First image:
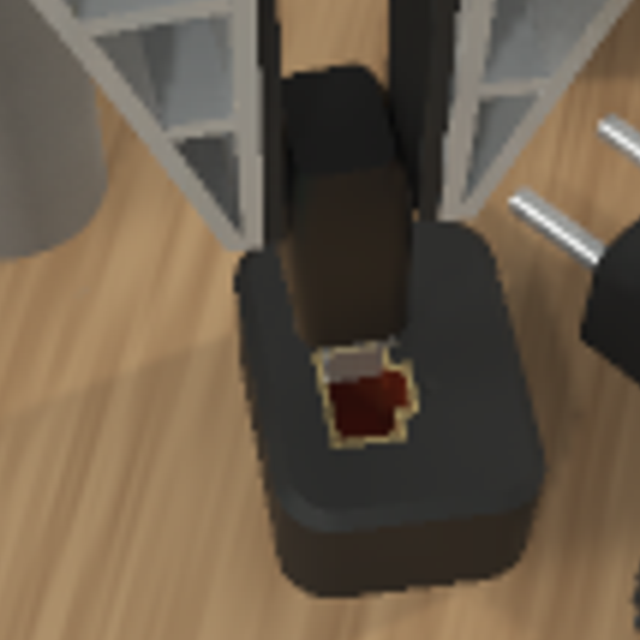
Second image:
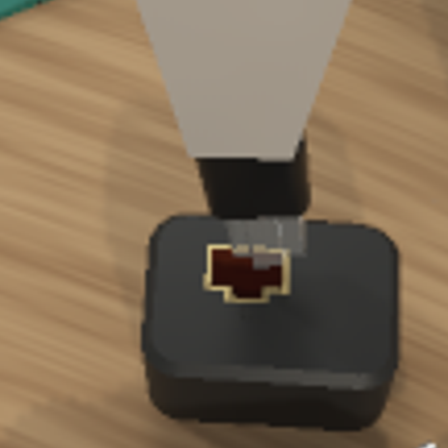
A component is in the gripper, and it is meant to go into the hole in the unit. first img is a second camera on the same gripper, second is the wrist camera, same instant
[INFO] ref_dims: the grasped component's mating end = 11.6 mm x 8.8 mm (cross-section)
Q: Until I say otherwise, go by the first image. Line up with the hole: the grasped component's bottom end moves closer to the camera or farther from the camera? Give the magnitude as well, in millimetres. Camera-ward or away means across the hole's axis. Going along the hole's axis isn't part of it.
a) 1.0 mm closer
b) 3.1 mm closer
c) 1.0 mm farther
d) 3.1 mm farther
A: b
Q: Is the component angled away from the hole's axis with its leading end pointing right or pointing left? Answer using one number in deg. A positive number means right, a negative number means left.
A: 1
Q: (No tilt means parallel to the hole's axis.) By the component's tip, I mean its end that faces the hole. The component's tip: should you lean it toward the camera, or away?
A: toward
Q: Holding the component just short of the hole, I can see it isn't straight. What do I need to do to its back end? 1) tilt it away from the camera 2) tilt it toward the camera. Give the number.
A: 1
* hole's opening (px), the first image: (359, 394)
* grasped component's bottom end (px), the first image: (345, 336)
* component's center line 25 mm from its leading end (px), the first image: (341, 245)
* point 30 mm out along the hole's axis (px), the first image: (365, 260)
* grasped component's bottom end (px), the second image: (269, 240)
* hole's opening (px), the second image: (247, 269)
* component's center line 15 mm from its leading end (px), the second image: (259, 189)
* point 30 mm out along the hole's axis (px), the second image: (250, 178)
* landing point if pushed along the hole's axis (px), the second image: (267, 264)
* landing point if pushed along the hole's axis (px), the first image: (344, 372)
